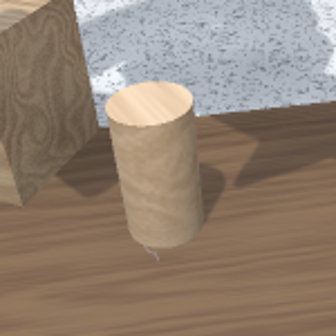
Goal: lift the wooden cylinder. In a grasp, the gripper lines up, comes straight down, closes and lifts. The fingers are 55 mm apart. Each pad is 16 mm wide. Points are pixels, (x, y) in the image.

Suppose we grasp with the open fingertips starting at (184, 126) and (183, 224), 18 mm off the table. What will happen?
It's held firmly, and lifts cleanly.
